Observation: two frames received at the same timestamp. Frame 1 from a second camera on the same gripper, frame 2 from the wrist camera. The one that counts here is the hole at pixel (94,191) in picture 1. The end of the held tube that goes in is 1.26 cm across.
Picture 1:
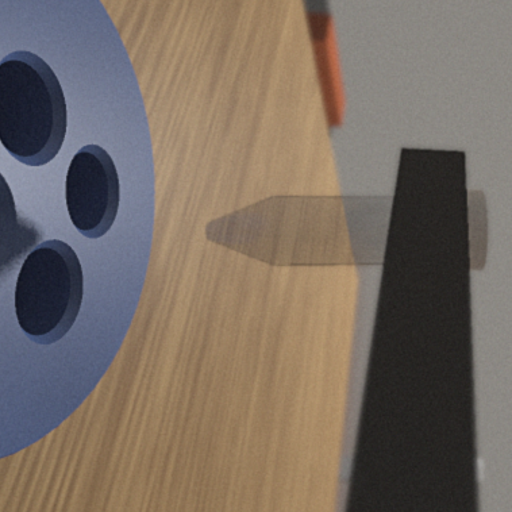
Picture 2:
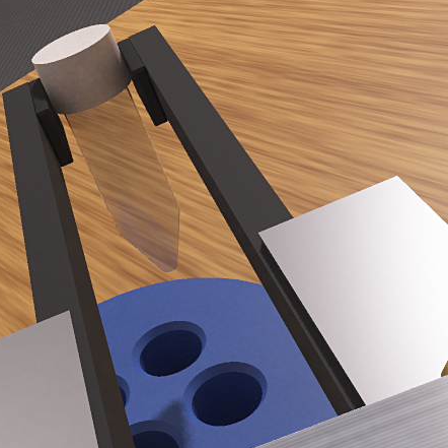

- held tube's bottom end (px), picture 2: x=170, y=267

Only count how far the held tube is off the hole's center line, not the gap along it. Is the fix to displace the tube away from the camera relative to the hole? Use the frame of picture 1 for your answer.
No

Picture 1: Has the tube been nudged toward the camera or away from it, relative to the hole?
Away from it
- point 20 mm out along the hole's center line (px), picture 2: x=131, y=269
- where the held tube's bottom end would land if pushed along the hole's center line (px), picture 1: x=106, y=227
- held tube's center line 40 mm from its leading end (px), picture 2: x=89, y=85

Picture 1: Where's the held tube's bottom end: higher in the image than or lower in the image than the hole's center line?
lower

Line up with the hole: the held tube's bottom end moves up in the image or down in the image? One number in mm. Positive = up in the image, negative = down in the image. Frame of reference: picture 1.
+6
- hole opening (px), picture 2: x=168, y=347

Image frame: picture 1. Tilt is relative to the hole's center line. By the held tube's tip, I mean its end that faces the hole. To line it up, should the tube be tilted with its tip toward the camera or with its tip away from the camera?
Tilt it 3.9° with its tip away from the camera.

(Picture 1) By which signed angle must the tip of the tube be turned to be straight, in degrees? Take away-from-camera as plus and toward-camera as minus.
+3.9°
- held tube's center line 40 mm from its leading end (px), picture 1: x=435, y=230
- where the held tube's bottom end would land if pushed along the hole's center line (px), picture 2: x=201, y=336
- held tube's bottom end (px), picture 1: x=208, y=231
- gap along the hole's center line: 17 mm
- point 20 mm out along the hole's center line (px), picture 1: x=216, y=196
